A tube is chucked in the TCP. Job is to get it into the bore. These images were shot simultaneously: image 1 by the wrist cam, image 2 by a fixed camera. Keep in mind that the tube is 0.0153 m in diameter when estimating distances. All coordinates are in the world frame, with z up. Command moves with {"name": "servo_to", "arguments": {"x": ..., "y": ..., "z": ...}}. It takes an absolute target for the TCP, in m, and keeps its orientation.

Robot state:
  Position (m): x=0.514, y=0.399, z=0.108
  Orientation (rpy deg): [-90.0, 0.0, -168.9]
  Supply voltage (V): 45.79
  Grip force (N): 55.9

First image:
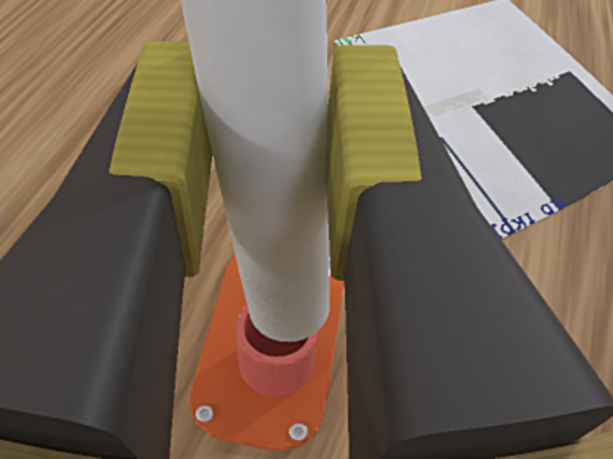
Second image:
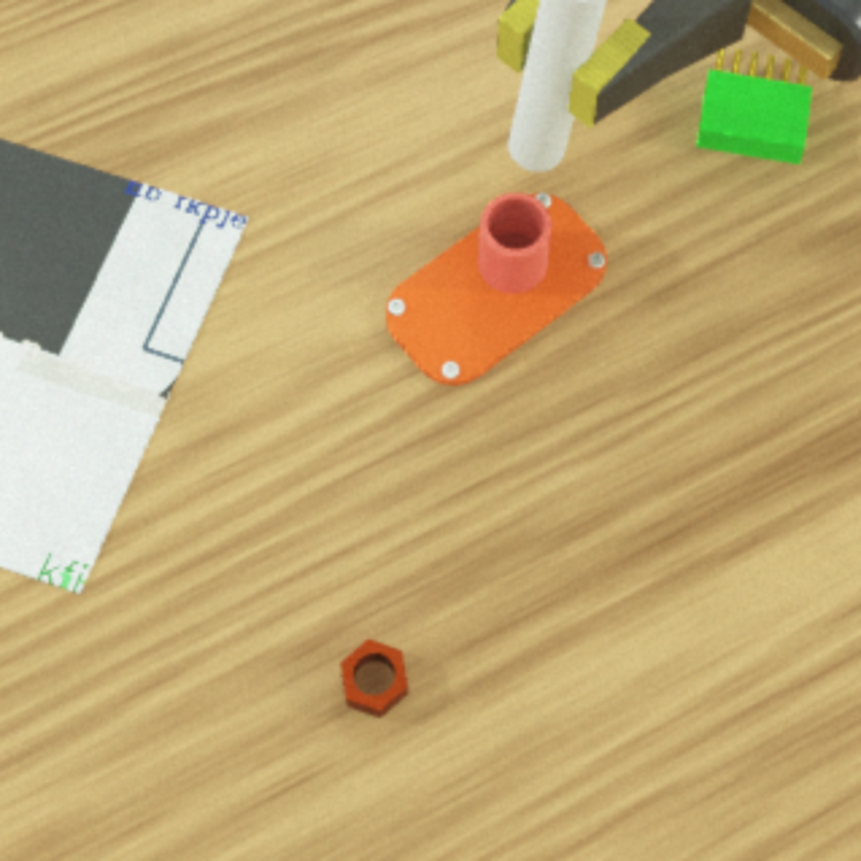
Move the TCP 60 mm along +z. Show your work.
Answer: Now at x=0.514, y=0.399, z=0.108
Move by x=0.000, y=0.000, z=0.060
x: 0.514 + 0.000 = 0.514
y: 0.399 + 0.000 = 0.399
z: 0.108 + 0.060 = 0.168
Answer: {"name": "servo_to", "arguments": {"x": 0.514, "y": 0.399, "z": 0.168}}
